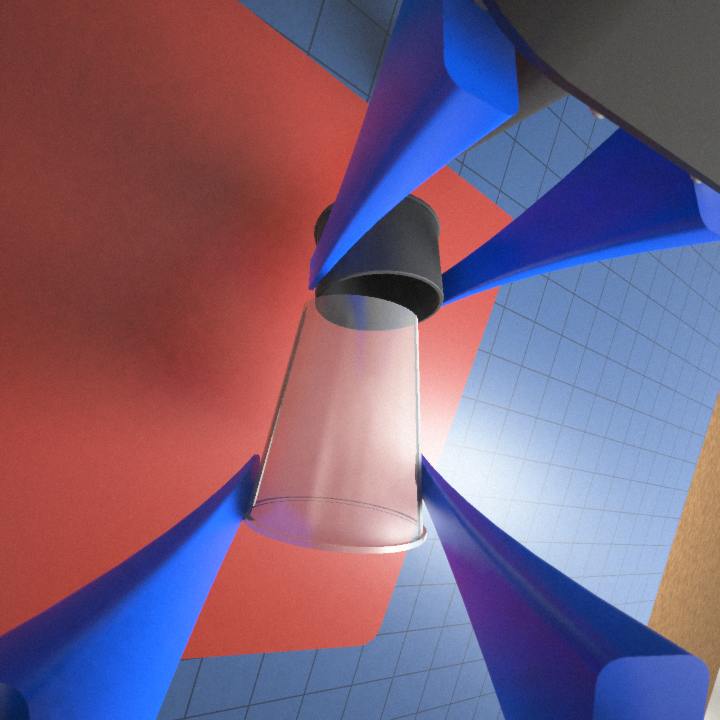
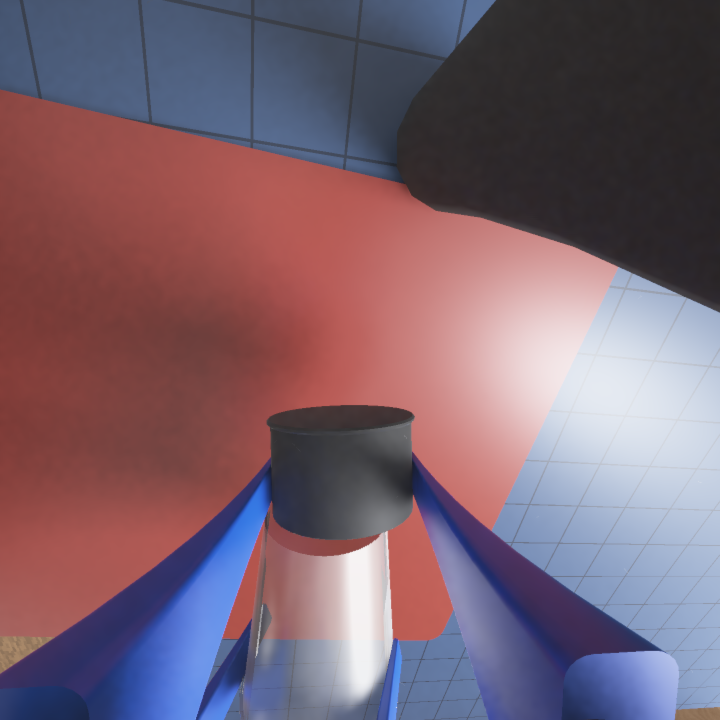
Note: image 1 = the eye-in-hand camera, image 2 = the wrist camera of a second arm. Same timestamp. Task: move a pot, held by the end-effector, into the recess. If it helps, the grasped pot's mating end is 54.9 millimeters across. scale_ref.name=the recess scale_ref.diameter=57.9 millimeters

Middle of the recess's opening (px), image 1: (378, 306)
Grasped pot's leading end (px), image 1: (360, 317)
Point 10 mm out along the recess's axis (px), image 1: (379, 325)
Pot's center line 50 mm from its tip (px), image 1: (347, 422)
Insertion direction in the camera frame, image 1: [-0.01, -0.95, 0.30]
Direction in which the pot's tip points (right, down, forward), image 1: [0.12, -0.98, 0.19]
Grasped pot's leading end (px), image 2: (326, 513)
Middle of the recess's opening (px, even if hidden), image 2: (343, 504)
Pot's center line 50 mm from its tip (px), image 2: (323, 607)
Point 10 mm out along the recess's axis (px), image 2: (344, 527)
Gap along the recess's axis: 5.4 mm
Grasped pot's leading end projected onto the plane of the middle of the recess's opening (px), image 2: (326, 501)
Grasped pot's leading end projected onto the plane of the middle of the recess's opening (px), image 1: (360, 307)
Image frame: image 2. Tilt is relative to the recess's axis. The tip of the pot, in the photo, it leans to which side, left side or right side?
right
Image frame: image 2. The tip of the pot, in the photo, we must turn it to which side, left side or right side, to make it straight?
left
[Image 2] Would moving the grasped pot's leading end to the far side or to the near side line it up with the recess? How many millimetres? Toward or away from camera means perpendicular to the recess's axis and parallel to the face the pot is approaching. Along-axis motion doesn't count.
Near side, 4.6 mm
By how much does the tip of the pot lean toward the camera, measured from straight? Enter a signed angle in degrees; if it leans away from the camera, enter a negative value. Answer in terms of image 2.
9°
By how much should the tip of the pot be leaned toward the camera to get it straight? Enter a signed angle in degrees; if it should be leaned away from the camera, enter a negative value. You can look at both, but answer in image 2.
-9°
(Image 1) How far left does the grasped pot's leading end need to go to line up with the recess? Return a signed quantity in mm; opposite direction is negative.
-8.9
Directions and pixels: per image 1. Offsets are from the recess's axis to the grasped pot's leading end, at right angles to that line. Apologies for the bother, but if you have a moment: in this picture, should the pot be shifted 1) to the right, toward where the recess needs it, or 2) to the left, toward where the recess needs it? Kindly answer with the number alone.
1
